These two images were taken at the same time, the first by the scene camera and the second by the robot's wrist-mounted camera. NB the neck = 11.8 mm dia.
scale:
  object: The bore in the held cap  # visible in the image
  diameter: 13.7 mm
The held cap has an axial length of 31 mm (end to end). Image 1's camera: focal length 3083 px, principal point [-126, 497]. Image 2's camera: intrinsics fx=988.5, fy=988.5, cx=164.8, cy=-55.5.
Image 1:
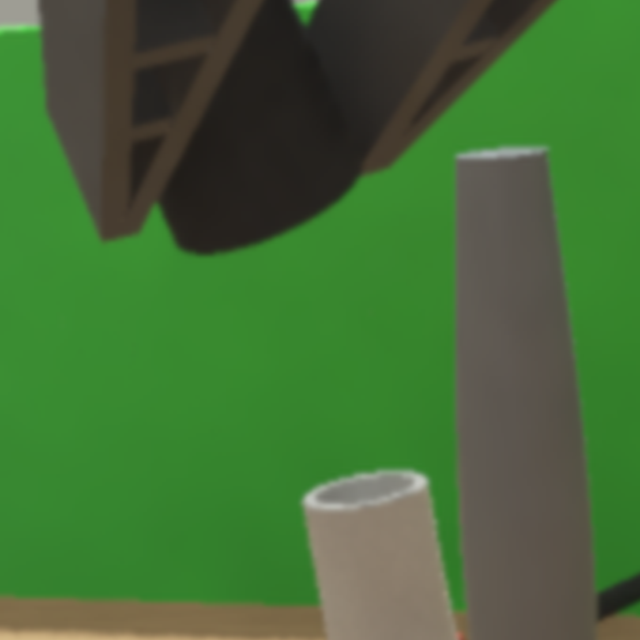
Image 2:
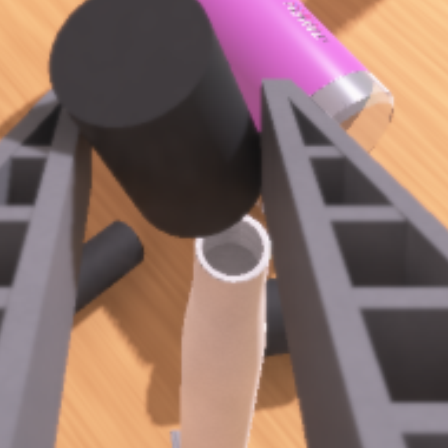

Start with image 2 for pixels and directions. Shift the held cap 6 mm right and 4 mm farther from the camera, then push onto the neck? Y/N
No. Tilt the held cap's tail end 15° right and 6° farther from the camera, pivoting on its leading end. Then make that move, and guide it straight on.
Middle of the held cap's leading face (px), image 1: [269, 205]
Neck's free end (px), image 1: [364, 489]
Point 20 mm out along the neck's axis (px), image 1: [327, 286]
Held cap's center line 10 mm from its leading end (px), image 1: [227, 109]
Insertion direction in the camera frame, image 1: [0.21, 0.95, 0.22]
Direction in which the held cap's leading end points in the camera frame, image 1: [0.42, 0.84, 0.35]
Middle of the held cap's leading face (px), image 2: [198, 170]
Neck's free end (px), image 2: [232, 246]
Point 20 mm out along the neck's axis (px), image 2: [238, 180]
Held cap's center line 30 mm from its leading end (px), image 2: [130, 52]
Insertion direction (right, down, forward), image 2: [0.01, 0.68, 0.73]
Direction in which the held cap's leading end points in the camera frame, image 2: [0.27, 0.60, 0.75]
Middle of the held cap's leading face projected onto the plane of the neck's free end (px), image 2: [194, 270]
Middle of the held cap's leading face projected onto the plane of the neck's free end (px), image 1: [326, 512]
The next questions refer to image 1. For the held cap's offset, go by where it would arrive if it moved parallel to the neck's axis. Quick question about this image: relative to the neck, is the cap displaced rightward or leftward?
It's displaced leftward.
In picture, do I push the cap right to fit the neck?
Yes
